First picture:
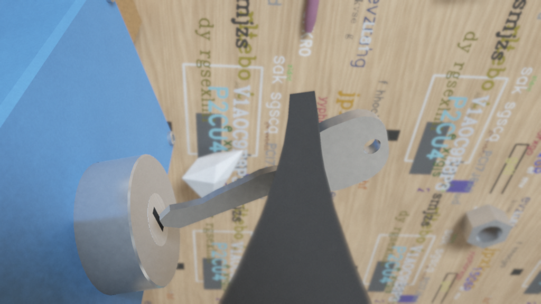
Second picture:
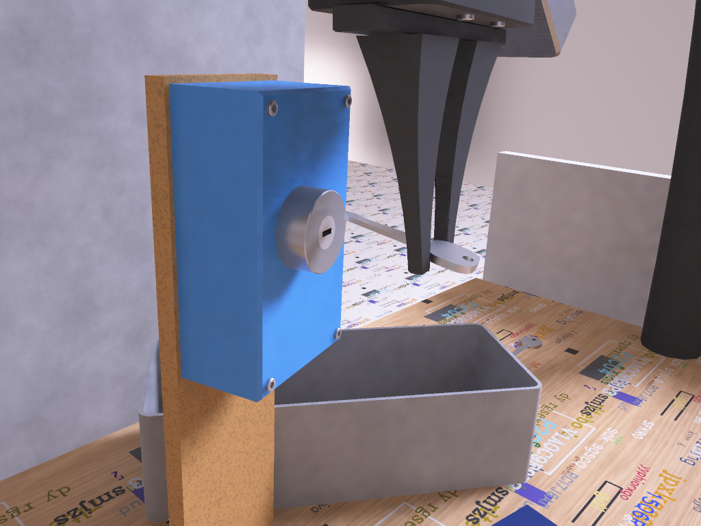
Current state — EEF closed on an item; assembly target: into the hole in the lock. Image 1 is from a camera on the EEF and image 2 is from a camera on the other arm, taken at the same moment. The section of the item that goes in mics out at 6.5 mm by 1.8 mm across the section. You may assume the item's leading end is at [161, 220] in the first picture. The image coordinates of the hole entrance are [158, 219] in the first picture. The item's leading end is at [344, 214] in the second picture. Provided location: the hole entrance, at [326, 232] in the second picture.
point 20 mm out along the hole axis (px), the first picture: [241, 206]
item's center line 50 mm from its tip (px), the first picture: [377, 139]
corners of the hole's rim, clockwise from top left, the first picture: [153, 206], [163, 225], [162, 232], [152, 213]
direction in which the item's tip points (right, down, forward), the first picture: [-0.94, 0.35, -0.03]
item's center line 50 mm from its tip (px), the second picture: [472, 264]
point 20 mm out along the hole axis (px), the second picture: [376, 241]
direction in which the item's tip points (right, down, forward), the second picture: [-0.88, -0.37, 0.28]
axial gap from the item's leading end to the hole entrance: 3.9 mm
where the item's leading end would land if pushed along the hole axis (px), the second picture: [335, 212]
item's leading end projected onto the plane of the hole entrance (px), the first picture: [143, 223]
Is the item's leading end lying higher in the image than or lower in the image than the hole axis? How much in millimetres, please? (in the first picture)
lower, 0.3 mm
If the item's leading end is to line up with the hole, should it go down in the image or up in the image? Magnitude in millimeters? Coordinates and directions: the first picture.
up, 0.3 mm
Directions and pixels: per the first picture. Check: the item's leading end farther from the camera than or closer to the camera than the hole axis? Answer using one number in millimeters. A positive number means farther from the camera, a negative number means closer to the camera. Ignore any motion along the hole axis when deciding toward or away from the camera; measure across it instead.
-8.8
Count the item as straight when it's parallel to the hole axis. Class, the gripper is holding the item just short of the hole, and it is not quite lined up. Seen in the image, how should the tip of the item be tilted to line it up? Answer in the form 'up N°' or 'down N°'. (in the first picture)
up 11.7°
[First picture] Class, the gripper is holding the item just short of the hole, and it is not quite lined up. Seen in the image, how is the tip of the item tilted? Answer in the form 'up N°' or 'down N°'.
down 11.7°
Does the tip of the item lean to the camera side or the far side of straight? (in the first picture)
It leans to the camera side, by 6.3°.
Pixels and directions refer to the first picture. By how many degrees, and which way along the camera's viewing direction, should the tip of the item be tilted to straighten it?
6.3° away from the camera
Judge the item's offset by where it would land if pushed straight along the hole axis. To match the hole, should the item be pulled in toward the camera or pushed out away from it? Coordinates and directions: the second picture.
Pulled in
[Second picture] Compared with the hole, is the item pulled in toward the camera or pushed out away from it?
Pushed out
